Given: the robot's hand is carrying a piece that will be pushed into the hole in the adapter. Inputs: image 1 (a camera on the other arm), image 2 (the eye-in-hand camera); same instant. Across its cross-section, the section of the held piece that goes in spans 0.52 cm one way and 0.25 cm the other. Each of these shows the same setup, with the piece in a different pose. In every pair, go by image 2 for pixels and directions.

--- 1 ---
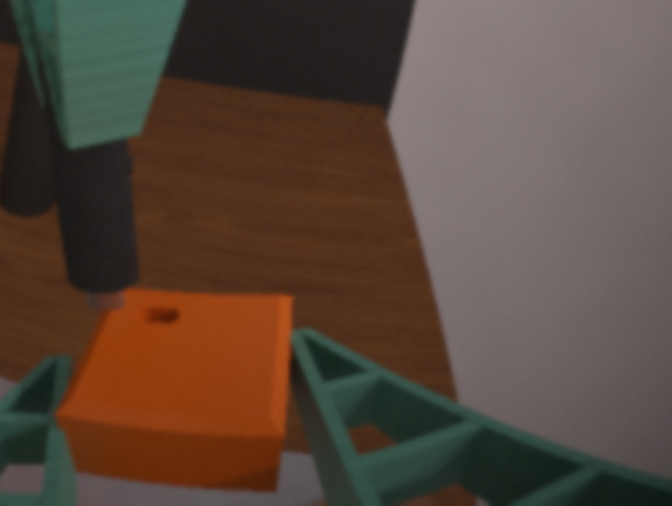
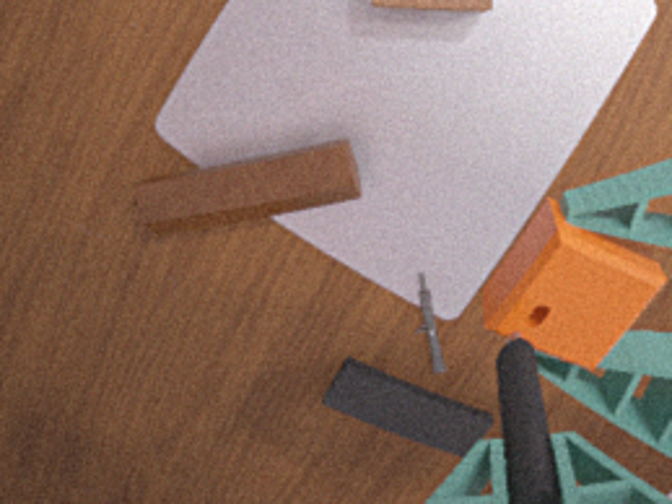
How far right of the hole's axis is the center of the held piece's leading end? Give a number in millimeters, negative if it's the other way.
-5
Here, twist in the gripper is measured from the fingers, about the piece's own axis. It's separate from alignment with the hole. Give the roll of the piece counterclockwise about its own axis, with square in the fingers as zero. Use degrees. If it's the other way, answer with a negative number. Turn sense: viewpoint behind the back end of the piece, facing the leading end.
-23
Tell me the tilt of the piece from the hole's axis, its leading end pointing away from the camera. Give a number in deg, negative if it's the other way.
0
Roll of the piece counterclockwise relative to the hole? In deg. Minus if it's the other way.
11
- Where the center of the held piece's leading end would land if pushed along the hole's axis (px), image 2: [512, 340]

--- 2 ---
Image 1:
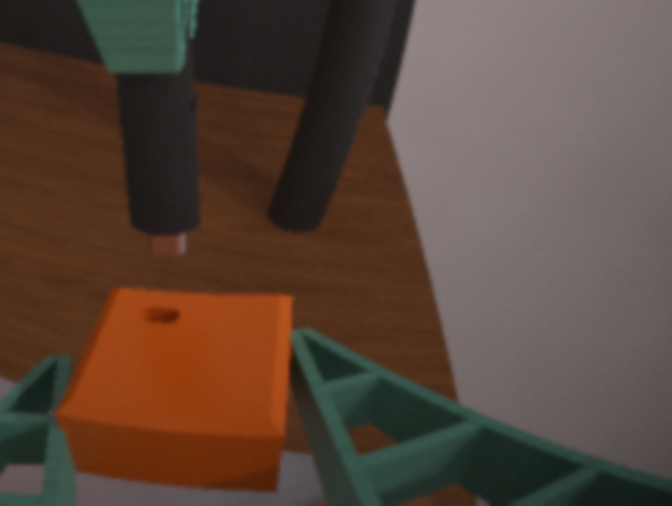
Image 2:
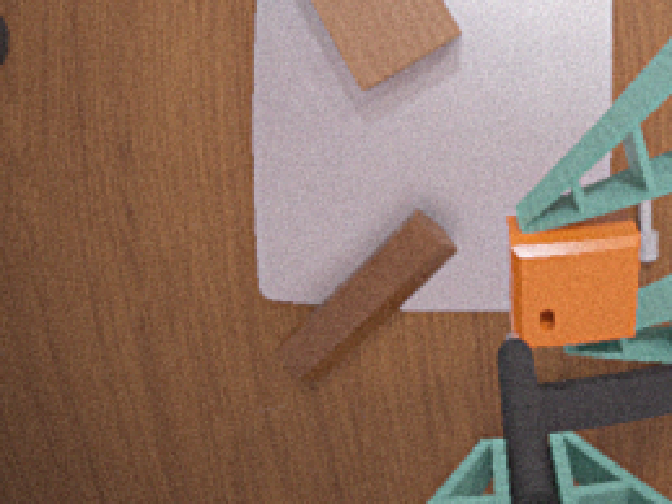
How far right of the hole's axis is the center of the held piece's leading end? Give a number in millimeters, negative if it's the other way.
-8
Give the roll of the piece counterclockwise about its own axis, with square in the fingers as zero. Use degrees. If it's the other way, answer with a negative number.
0
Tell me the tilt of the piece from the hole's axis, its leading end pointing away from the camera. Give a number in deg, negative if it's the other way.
0
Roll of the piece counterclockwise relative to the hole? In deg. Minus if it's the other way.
1
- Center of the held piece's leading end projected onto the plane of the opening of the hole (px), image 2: [510, 322]

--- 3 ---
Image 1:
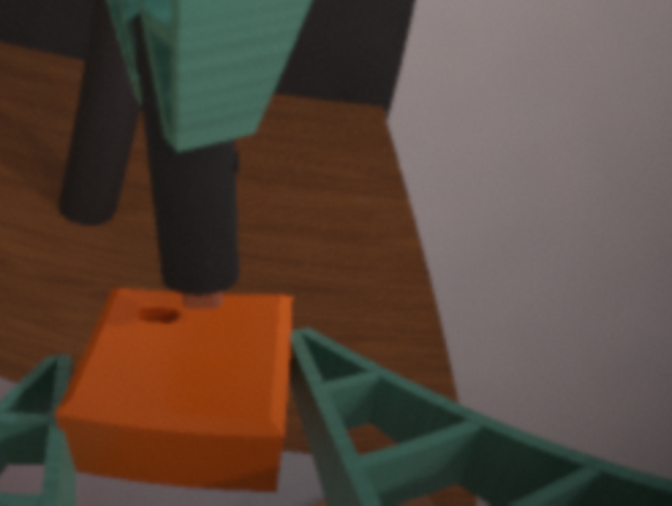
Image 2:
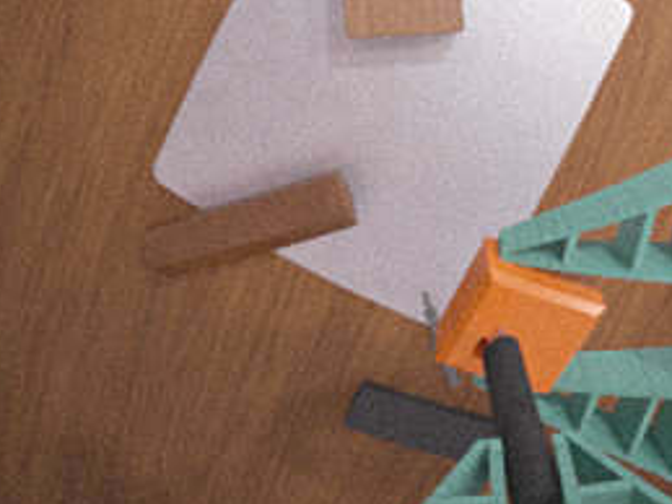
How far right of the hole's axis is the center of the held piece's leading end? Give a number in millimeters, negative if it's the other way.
3
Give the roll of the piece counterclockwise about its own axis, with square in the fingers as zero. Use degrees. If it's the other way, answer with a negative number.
-23
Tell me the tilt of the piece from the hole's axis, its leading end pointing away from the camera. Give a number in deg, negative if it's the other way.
-3
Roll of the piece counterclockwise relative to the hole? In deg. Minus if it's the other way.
6
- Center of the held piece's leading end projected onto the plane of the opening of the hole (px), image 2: [496, 327]
